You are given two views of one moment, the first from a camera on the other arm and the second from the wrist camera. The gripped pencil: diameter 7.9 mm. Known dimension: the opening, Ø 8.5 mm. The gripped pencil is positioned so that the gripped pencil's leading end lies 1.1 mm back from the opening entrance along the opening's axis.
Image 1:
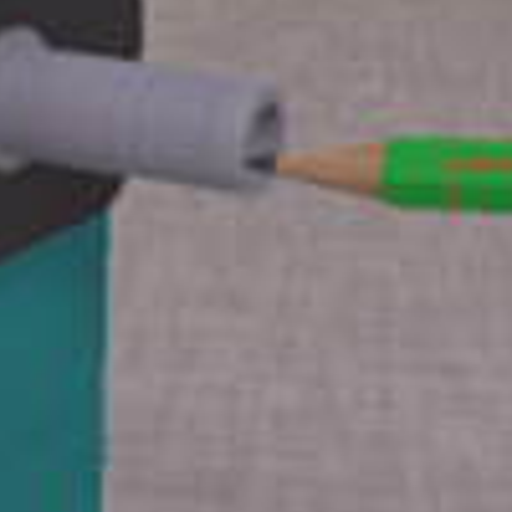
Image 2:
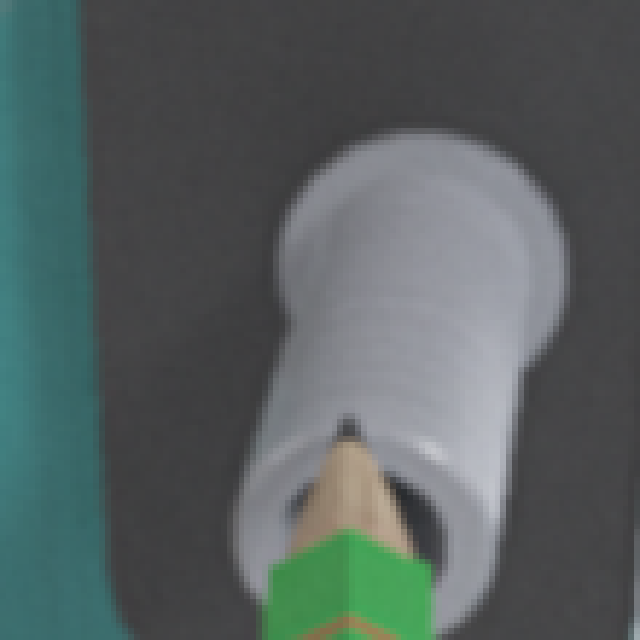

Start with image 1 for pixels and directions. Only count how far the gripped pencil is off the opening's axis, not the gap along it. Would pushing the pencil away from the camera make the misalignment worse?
No
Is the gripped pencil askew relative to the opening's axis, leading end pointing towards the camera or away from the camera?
Away
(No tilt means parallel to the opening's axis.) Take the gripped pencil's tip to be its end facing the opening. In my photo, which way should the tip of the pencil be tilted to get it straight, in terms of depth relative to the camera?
Toward the camera
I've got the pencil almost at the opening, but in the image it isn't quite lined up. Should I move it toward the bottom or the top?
top
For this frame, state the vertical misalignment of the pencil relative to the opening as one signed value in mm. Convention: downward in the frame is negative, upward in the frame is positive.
-2.7 mm
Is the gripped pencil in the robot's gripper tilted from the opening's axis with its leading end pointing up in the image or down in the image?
Down
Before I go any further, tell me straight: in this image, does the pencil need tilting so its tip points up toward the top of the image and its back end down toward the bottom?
Yes
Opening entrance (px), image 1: (264, 141)
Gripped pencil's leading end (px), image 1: (243, 162)
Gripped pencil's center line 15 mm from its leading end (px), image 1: (372, 169)
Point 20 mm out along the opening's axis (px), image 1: (435, 169)
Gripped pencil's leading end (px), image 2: (349, 422)
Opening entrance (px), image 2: (363, 544)
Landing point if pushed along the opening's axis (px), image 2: (351, 412)
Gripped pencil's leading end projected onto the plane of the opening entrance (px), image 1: (234, 161)
